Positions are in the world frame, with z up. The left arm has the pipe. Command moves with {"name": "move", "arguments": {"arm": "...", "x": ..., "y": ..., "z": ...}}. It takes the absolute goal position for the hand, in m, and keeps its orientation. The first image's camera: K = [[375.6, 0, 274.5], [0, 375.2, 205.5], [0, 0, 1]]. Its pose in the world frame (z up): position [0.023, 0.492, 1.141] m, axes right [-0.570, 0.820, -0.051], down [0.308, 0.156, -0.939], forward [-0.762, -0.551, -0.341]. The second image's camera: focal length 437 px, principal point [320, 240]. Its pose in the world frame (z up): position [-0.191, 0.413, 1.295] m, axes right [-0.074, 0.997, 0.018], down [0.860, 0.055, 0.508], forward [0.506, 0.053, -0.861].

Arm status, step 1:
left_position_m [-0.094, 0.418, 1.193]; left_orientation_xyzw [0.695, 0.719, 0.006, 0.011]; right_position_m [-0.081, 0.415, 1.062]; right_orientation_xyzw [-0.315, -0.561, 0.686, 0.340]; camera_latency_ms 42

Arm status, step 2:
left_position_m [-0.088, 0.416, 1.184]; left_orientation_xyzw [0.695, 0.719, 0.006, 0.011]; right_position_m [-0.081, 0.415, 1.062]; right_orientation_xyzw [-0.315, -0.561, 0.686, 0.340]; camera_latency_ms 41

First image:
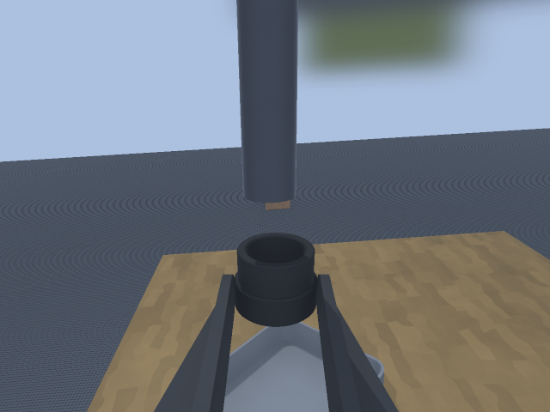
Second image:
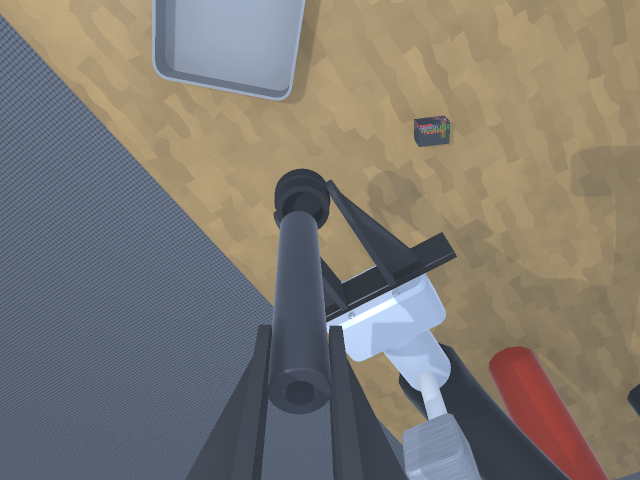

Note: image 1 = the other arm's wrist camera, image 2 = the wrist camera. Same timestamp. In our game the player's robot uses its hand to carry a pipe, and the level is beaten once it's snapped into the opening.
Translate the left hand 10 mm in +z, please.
{"name": "move", "arguments": {"arm": "left", "x": -0.088, "y": 0.416, "z": 1.194}}

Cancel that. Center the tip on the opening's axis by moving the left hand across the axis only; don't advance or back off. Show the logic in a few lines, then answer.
Now at [-0.088, 0.416, 1.184]
Move by [0.000, 0.003, 0.000]
x: -0.088 + 0.000 = -0.088
y: 0.416 + 0.003 = 0.419
z: 1.184 + 0.000 = 1.184
So: {"name": "move", "arguments": {"arm": "left", "x": -0.088, "y": 0.419, "z": 1.184}}
